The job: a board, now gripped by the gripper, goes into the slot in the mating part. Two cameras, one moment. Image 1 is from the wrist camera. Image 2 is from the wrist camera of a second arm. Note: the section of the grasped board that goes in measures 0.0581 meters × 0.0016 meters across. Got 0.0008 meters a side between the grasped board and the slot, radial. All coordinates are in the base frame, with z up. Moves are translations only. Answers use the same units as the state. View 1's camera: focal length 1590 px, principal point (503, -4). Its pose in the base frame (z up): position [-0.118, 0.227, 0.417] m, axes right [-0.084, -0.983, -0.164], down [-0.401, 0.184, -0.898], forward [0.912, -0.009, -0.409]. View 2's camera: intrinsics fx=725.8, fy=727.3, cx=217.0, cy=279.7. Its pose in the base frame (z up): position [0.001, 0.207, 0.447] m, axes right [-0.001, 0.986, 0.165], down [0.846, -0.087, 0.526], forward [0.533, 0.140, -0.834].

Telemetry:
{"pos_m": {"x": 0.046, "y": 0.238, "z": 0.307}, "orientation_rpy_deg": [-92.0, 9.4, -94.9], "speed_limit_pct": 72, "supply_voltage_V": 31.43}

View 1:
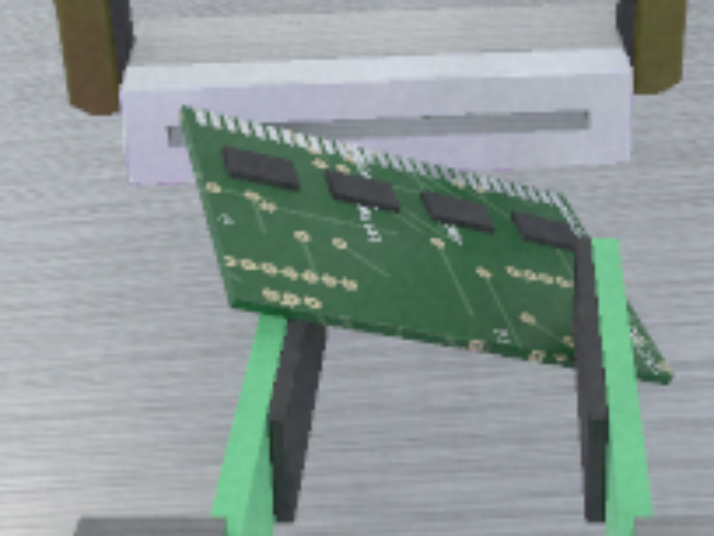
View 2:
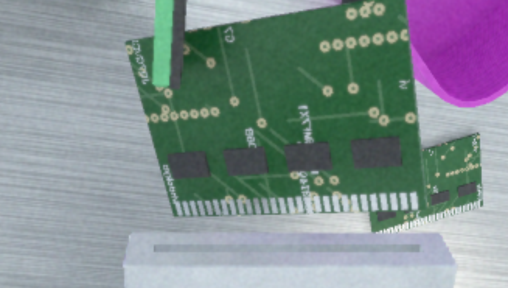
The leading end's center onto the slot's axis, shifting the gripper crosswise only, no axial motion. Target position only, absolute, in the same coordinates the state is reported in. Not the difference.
{"x": 0.046, "y": 0.238, "z": 0.307}
